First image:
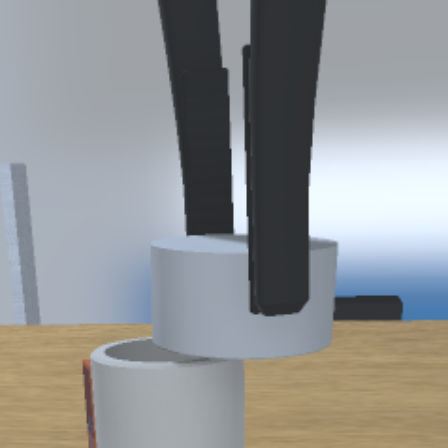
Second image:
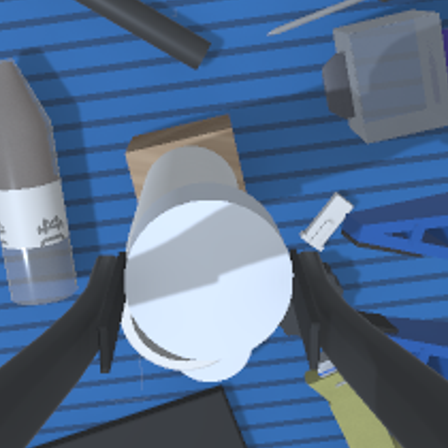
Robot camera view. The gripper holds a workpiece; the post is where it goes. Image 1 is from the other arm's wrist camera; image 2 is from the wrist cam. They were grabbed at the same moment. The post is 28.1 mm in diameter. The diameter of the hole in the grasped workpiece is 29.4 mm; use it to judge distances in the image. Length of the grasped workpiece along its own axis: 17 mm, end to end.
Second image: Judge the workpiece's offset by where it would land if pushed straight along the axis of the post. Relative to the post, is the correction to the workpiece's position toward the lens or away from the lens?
Away from the lens
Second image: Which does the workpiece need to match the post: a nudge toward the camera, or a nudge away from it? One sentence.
It needs a nudge away from the camera.
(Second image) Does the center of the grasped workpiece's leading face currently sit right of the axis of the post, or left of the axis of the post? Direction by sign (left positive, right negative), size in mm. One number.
-4.4
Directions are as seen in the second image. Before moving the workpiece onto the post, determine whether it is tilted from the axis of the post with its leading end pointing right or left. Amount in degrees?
left, 2°
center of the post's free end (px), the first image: [167, 349]
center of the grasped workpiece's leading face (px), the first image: [241, 340]
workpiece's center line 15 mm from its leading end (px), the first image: [243, 252]
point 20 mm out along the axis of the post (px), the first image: [162, 233]
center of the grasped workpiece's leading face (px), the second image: [206, 258]
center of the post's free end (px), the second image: [184, 312]
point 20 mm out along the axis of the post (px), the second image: [182, 350]
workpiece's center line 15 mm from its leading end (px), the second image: [208, 280]
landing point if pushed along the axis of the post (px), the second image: [206, 255]
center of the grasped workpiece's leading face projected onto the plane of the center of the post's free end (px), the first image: [241, 348]
